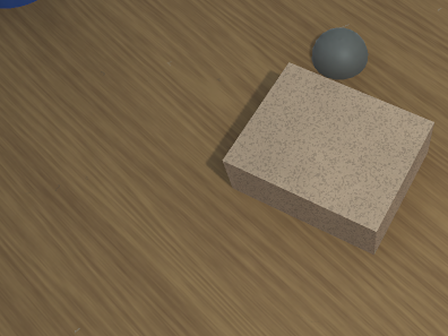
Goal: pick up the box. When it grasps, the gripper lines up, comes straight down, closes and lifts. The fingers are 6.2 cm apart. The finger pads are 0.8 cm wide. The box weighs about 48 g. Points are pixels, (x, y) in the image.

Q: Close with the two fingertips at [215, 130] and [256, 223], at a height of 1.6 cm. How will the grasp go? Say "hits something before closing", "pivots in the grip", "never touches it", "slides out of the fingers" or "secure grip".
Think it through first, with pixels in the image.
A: Way in: clear.
The fingers overlap it by 1.6 cm from their tips.
They meet a corner or a slope.
That's too steep for friction to hold.
Answer: slides out of the fingers
